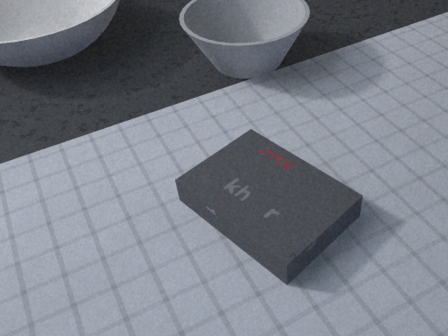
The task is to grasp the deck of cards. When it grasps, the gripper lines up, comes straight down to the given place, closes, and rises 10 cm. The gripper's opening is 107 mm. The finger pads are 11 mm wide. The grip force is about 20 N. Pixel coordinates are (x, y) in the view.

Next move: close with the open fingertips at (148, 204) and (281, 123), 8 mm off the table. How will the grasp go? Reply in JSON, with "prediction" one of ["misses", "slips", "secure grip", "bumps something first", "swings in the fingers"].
{"prediction": "secure grip"}
